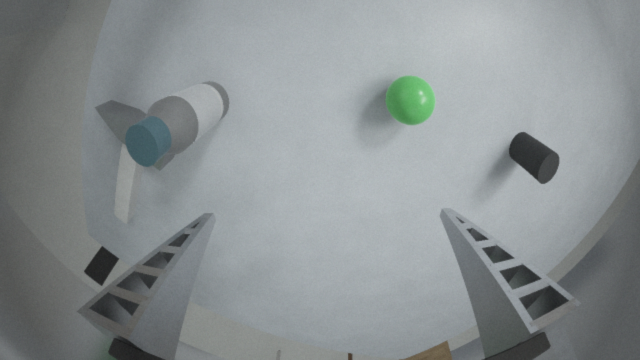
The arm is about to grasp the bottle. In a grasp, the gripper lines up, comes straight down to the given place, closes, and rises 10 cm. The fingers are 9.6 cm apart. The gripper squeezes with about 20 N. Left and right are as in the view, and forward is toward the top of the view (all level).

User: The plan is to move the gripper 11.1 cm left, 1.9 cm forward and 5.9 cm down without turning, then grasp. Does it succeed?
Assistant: Yes

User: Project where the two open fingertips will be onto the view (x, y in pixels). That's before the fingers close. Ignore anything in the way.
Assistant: (120, 138) and (222, 123)

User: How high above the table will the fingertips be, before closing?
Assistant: 7.9 cm
